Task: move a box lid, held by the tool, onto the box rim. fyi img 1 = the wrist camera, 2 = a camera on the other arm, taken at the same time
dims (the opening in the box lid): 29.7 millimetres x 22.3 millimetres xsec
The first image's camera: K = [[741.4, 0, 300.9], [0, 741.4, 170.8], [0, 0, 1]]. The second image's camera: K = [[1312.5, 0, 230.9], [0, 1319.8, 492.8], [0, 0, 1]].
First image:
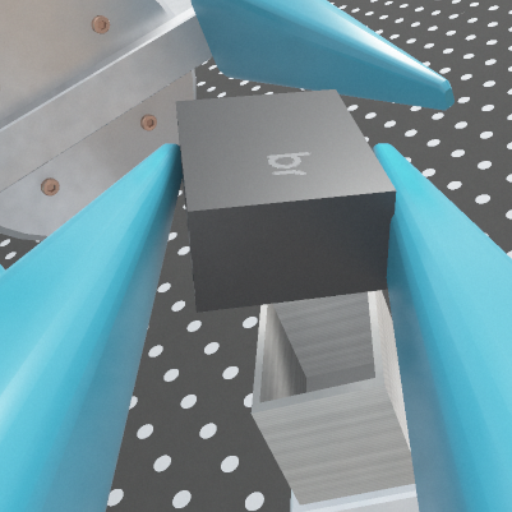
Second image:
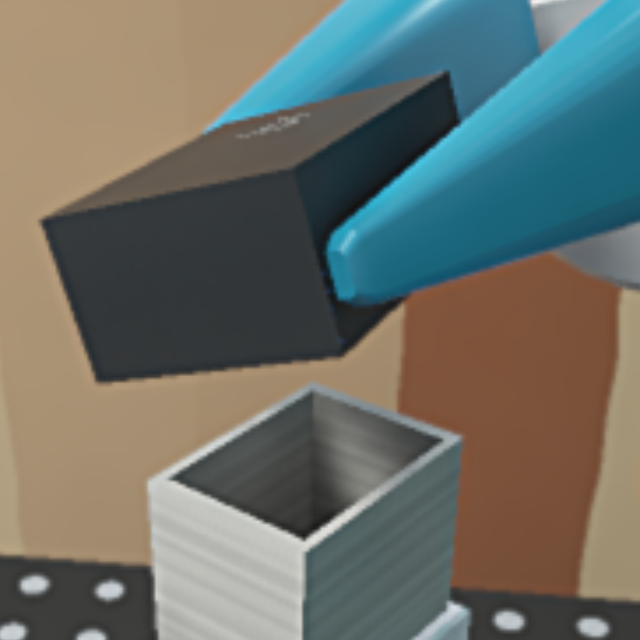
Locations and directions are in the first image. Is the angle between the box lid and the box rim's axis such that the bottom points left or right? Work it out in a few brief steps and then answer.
Bottom at (275, 233)
10 mm back along its center line: (273, 176)
If it were straight, that would be at (252, 181)
The difference has a component of 21.2 px right
At about 6.81 px/mm, that's 21.2 / 6.81 = 3.1 mm
Its top leans asin(3.1 / 10) = 18° that way, so its bottom points left
So: Left

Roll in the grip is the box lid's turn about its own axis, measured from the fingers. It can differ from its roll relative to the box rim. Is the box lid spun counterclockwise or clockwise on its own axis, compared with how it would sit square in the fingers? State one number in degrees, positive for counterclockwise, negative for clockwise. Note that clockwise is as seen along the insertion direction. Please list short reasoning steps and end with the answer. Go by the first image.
Across its bottom, its midline runs from (189, 242) to (357, 224)
Square in the fingers, that would run from (189, 233) to (360, 233)
So it's rolled about 11° counterclockwise
So: +11

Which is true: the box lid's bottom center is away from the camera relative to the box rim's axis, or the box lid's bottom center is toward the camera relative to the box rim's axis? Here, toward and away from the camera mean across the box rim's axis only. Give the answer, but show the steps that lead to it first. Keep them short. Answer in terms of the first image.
The first image: bottom at (275, 233), box rim at (316, 331)
The second image: bottom at (298, 304), box rim at (308, 458)
Let g be the gap along the axis, d the offset away from the first image's camera, and s the offset to the right in the first image
s ≈ 0.1 mm
In the first image it looks 16.1 mm out along the axis: 0.75 g + 0.66 d = 16.1
In the second image it looks 14.8 mm out along the axis: 0.86 g - 0.48 d + 0.19 s = 14.8
Solving: g = 18.8 mm, d = 3.0 mm
So: Away

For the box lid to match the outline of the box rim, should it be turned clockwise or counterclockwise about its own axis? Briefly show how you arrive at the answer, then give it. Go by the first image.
Across its bottom, its midline runs from (189, 242) to (357, 224)
Matched to the box rim, that would run from (189, 232) to (360, 234)
So it's rolled about 12° counterclockwise
So: Clockwise
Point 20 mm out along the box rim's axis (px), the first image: (276, 237)
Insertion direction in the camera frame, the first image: [0.31, 0.81, 0.49]
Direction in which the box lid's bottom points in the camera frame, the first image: [0.00, 0.87, 0.49]
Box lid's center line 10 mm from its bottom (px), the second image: (270, 204)
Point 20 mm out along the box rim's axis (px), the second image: (310, 282)
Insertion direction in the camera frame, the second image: [0.02, 0.84, 0.54]
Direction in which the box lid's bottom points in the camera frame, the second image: [0.29, 0.89, 0.36]
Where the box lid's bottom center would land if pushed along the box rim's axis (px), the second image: (297, 471)
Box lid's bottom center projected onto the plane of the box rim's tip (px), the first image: (312, 321)
